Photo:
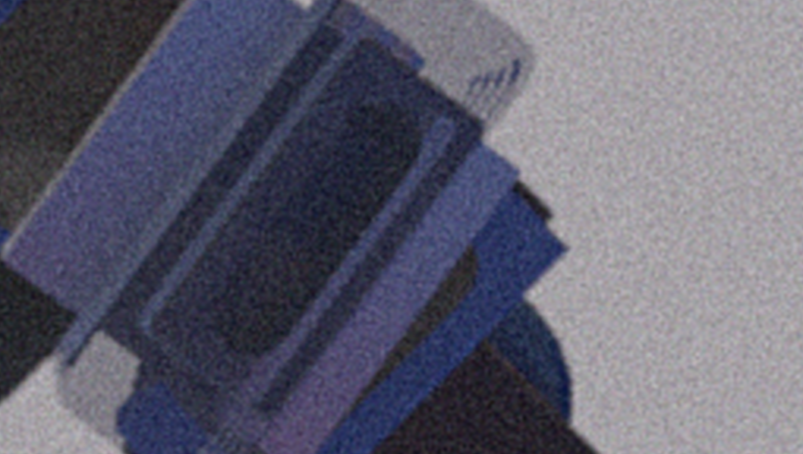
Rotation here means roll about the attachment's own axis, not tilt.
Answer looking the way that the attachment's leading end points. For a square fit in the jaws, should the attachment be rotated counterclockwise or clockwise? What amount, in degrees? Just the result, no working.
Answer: counterclockwise, 8°
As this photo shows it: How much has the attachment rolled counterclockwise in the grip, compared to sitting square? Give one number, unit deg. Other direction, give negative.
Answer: 8
